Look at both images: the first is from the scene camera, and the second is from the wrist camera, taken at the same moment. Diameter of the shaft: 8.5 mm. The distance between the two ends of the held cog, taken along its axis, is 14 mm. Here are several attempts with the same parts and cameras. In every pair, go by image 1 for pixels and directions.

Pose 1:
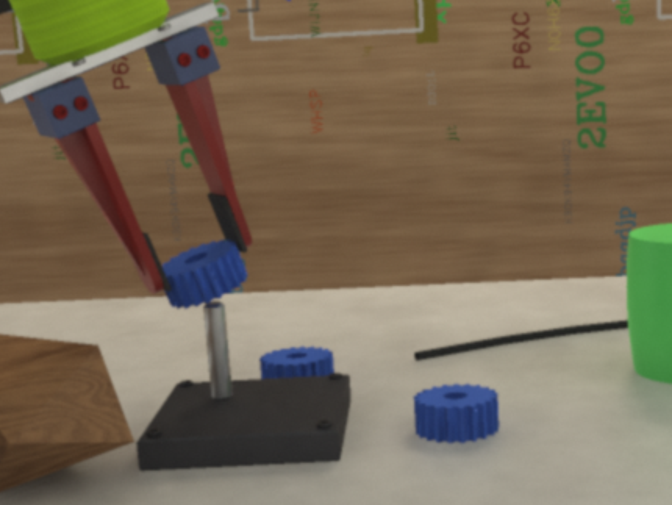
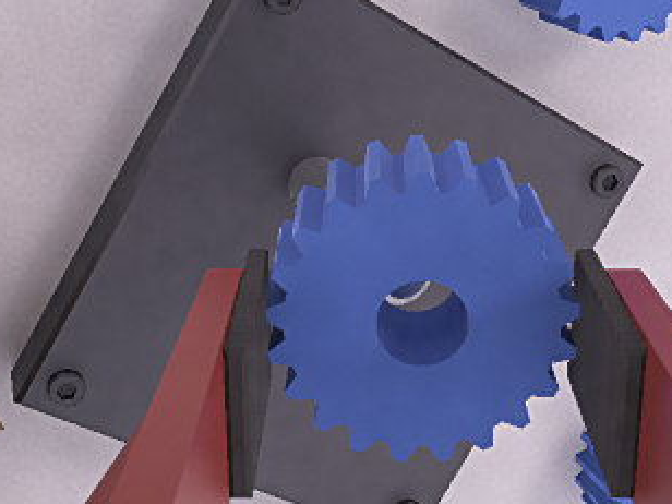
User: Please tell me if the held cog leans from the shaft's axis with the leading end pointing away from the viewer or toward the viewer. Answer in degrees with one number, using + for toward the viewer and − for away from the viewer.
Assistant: -7
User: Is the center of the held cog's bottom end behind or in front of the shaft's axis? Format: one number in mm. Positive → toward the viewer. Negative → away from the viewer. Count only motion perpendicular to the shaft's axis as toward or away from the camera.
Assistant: -2.0
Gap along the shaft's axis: 5.2 mm

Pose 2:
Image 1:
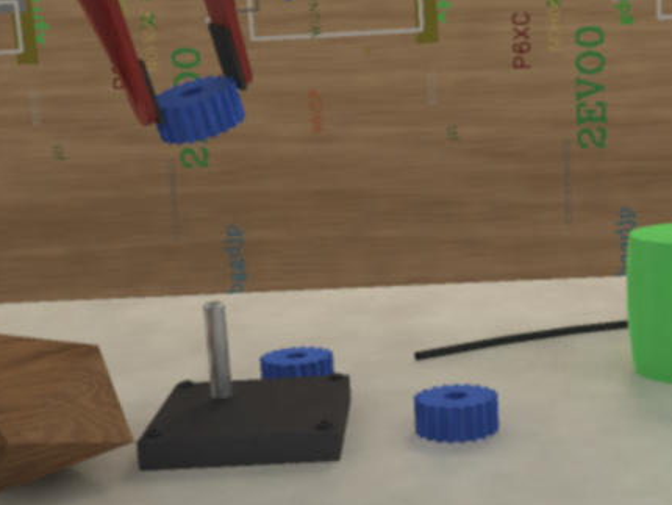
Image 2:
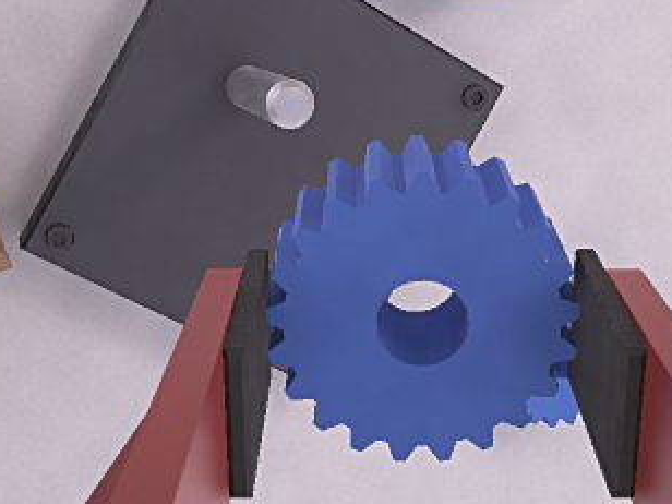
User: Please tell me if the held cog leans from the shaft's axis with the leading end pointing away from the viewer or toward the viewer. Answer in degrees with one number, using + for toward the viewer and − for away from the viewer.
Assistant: -14
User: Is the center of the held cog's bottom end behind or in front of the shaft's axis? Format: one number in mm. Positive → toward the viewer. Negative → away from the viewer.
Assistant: 12.8
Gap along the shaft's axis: 69.9 mm

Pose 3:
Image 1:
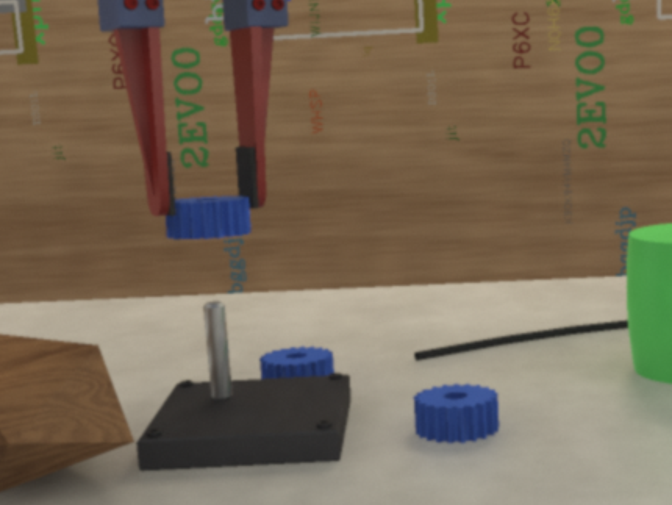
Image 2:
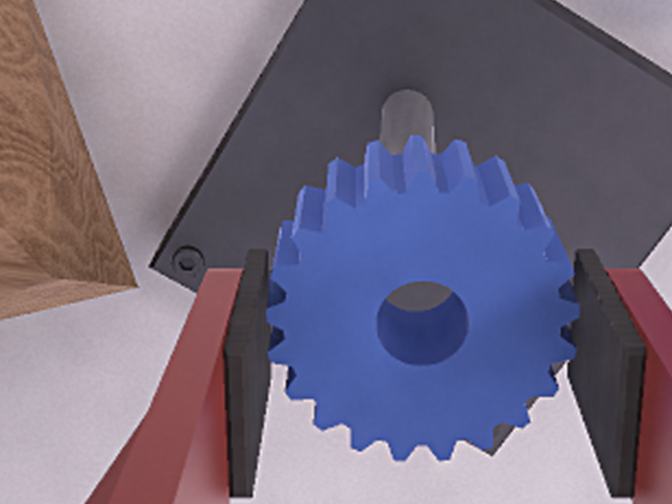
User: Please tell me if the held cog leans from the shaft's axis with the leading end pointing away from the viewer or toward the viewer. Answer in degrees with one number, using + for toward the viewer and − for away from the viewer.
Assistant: 3
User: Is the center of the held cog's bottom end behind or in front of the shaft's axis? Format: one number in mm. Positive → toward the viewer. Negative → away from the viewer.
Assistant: -1.4
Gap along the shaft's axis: 27.0 mm

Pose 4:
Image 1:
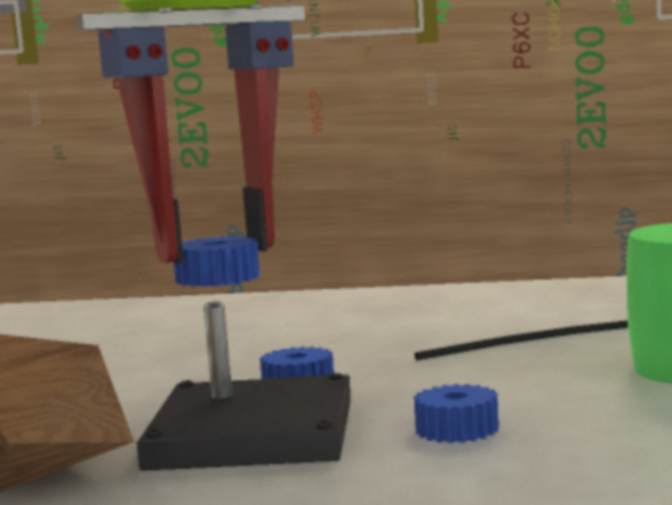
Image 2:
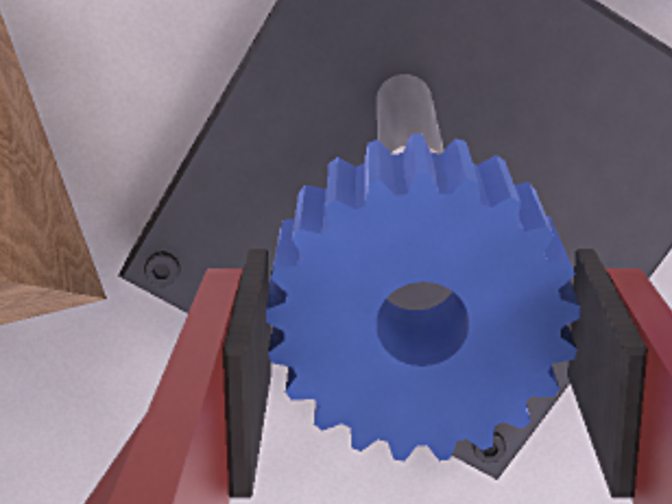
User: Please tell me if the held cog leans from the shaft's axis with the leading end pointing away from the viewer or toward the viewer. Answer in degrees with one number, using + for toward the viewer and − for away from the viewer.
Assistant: 0
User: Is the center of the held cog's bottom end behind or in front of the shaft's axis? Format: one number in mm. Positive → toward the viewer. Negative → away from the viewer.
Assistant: 6.8
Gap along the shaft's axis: 10.9 mm
